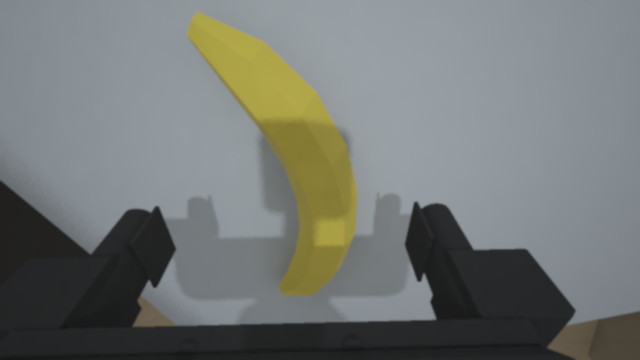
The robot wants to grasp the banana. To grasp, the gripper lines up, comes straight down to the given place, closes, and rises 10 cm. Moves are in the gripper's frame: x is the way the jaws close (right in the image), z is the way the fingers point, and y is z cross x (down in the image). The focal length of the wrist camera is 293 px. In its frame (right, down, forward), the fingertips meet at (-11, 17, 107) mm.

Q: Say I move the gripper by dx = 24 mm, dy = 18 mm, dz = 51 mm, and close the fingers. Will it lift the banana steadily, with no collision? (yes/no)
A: yes
